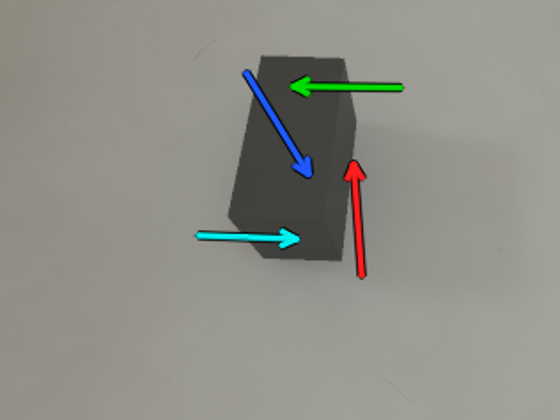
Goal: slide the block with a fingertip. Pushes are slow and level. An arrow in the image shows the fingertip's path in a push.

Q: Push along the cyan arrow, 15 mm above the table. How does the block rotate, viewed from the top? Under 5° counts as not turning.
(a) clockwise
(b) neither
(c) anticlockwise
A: c

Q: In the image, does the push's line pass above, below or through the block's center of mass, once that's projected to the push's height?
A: Below it

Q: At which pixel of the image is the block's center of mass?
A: [302, 161]

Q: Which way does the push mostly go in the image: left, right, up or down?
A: right
